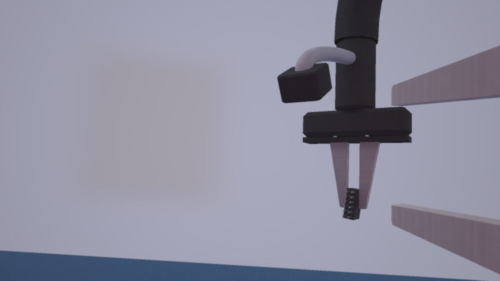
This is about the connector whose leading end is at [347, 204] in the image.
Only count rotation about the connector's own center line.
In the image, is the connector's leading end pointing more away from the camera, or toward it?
toward
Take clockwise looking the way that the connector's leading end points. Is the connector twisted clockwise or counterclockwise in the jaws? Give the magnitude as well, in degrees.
counterclockwise, 8 degrees
